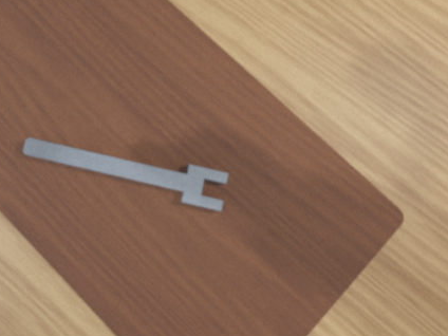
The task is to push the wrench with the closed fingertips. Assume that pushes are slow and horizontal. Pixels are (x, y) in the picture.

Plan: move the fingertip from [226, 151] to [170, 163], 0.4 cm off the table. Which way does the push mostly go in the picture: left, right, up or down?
left

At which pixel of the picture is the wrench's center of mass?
[132, 170]

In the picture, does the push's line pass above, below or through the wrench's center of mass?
Through it

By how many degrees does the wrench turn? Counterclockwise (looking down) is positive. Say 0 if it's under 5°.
0
